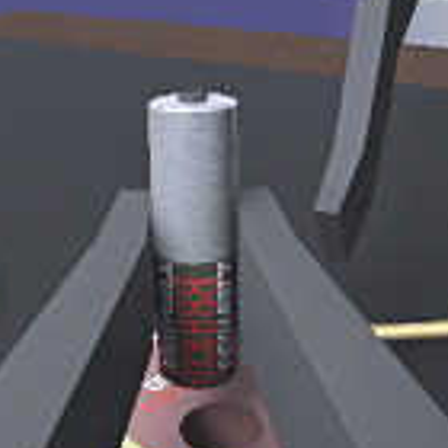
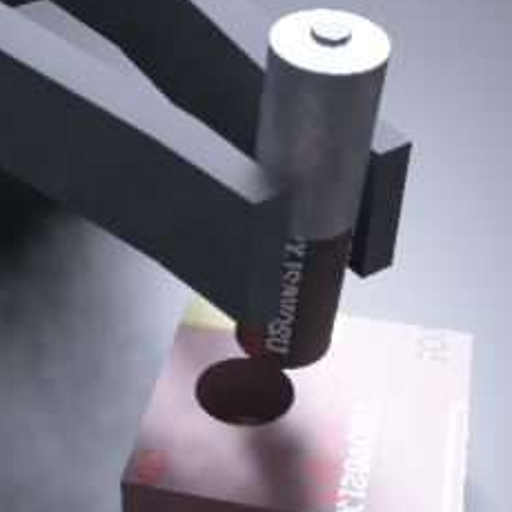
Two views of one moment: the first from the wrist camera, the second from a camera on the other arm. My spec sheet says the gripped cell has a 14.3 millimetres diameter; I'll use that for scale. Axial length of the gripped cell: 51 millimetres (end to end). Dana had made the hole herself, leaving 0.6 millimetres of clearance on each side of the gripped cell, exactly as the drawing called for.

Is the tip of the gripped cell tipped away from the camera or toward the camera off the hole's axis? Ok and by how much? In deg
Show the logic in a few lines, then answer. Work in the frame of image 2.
If it were straight, the gripped cell would be seen about 49° from end-on
It's seen about 45° from end-on
Its back end leans 49 - 45 = 4° toward the camera, so its tip points away from the camera
=> 4° away
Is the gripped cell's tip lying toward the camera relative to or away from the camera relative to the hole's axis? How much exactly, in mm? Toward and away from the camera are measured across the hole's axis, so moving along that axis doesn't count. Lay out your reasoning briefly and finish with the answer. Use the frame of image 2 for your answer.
Image 2: tip at [282, 335], hole at [244, 390]
Image 1: tip at [198, 369], hole at [221, 427]
Let g be the gap along the axis, d the offset away from image 2's camera, and s the offset to the right in image 2
s ≈ 5.3 mm
In image 2 it looks 8.4 mm out along the axis: 0.72 g + 0.69 d - 0.01 s = 8.4
In image 1 it looks 10.8 mm out along the axis: 0.73 g - 0.54 d + 0.41 s = 10.8
Solving: g = 11.8 mm, d = 0.0 mm
=> 0.0 mm
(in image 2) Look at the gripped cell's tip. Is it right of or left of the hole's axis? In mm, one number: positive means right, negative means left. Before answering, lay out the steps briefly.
Tip at [282, 335], hole at [244, 390]
Gap along the axis ≈ 11.8 mm
Pushed straight in, it lands at [278, 393]
Its miss has a component of 34.1 px right
Scale that way ≈ 6.49 px/mm
Offset = 34.1 / 6.49 = 5.3 mm
=> +5.3
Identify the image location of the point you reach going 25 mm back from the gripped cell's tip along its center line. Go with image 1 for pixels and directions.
[195, 245]
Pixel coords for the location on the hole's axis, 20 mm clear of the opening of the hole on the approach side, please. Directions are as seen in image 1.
[221, 344]
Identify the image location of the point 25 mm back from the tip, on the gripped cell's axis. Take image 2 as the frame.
[303, 204]
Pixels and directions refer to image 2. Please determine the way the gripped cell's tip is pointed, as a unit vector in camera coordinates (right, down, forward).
[-0.03, 0.73, 0.69]
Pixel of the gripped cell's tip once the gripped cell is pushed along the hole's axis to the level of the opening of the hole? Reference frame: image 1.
[199, 416]
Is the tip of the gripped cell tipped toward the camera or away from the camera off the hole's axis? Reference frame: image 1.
Toward
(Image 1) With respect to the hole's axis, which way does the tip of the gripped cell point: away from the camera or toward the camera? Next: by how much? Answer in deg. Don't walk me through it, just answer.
6° toward
